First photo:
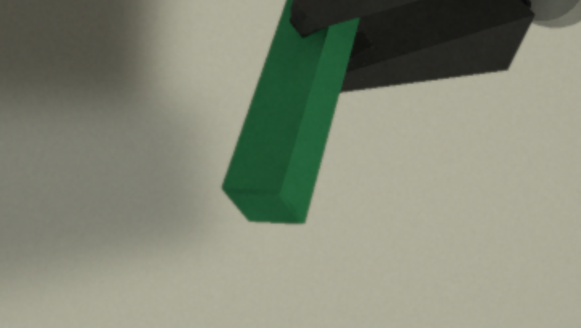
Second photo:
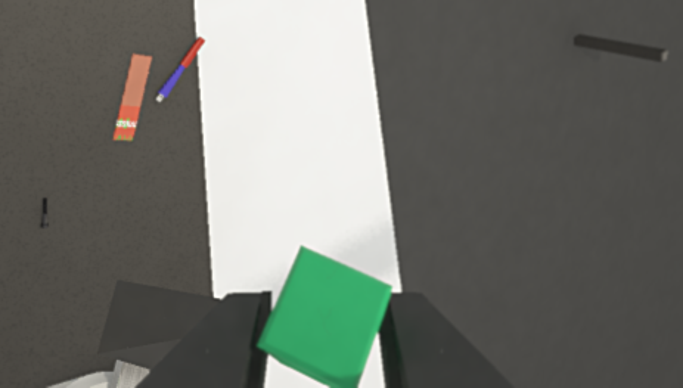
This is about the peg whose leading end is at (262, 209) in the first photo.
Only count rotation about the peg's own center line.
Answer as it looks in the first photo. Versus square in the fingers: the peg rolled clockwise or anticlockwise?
Anticlockwise
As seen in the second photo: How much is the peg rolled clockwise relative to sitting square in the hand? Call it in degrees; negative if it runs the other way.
+23
